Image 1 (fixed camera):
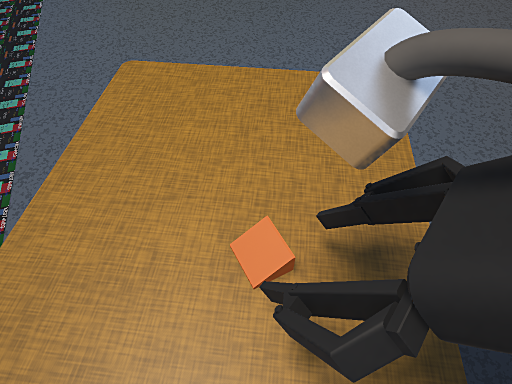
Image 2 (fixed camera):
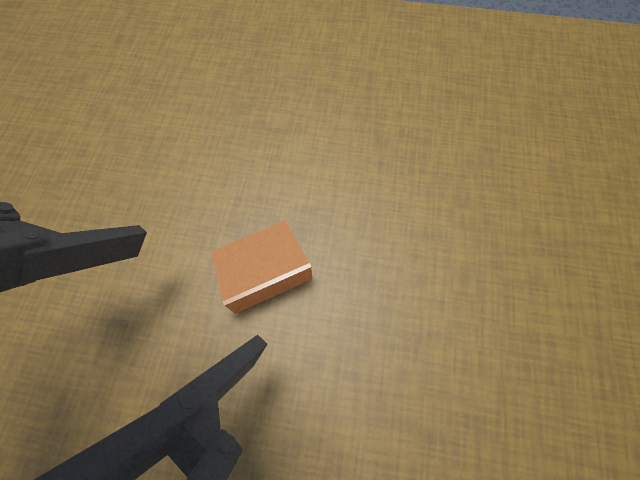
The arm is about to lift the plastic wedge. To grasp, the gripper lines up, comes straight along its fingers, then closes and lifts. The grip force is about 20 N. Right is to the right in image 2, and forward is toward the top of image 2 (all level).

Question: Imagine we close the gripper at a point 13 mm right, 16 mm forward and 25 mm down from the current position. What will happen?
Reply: It slips out of the fingers as they lift.
